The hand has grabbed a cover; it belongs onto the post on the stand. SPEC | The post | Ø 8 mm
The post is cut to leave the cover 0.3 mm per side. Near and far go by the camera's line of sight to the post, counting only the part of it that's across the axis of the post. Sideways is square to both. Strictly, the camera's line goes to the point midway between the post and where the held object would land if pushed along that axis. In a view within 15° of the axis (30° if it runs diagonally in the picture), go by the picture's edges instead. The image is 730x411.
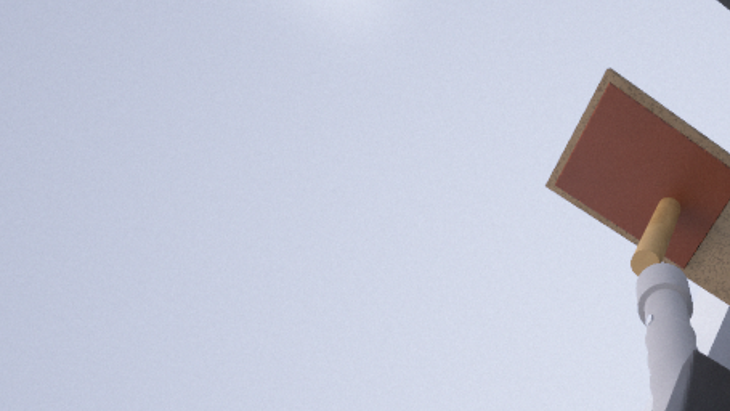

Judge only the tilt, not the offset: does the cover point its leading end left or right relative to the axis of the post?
left
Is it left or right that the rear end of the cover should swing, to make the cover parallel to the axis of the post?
left
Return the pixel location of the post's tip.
(645, 264)
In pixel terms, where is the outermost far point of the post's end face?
(640, 277)
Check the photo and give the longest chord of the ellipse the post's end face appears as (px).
30 px
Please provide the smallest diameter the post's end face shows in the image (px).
28 px
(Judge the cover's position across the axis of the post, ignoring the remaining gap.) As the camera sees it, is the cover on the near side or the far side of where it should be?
the far side
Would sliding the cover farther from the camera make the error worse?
Yes
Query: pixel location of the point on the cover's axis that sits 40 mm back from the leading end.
(674, 365)
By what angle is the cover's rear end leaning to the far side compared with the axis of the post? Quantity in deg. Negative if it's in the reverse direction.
1.9
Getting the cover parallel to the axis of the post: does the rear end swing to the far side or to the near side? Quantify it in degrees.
near side, 1.9 deg
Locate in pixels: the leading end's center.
(662, 287)
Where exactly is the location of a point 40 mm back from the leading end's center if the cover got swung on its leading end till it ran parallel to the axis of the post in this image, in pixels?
(641, 348)
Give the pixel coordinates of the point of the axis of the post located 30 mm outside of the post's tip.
(628, 303)
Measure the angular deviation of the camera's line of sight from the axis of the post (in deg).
19.0 deg
